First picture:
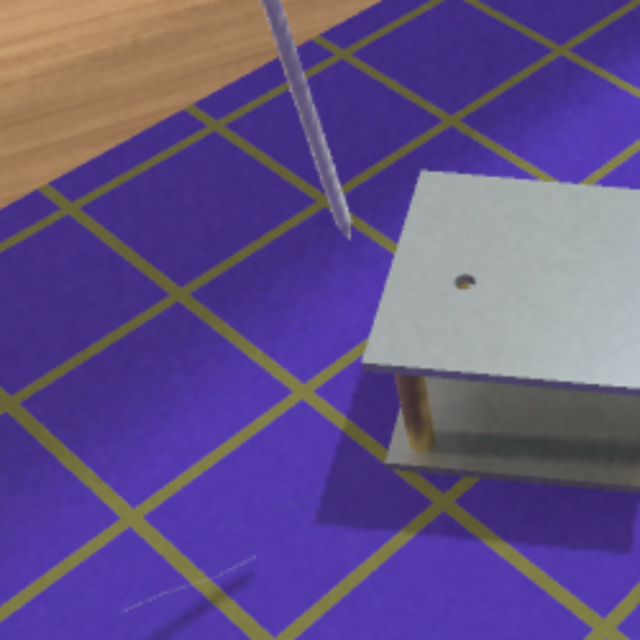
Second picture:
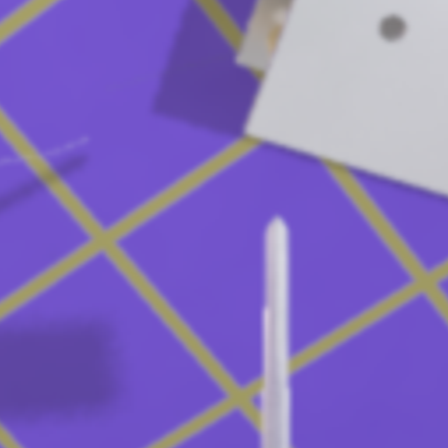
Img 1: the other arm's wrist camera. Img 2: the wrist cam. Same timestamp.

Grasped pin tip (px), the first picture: (349,238)
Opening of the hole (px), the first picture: (464,282)
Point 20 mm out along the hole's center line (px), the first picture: (454,189)
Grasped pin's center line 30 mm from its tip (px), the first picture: (289,56)
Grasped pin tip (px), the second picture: (277,217)
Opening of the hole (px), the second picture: (392,28)
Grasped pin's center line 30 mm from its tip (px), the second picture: (276,374)
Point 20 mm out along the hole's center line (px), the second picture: (420,85)
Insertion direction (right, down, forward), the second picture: [0.01, -0.35, 0.94]
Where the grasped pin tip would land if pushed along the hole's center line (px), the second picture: (263,128)
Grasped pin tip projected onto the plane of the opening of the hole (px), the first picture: (375,357)

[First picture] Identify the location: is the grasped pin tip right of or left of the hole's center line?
Left

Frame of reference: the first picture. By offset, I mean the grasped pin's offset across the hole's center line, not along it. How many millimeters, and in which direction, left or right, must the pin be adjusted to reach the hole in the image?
16.1 mm, right

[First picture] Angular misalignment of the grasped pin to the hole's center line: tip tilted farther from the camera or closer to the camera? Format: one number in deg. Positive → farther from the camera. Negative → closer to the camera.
+0.7

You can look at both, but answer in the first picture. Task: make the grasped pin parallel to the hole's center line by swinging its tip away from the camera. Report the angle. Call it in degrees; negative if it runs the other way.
-0.7

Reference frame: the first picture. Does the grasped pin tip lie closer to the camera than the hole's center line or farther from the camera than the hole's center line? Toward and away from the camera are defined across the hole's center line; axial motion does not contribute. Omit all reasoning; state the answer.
Closer

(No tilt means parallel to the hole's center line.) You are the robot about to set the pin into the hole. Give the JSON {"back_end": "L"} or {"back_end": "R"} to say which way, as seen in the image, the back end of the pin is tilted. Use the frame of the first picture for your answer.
{"back_end": "L"}

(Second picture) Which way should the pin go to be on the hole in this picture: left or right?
right
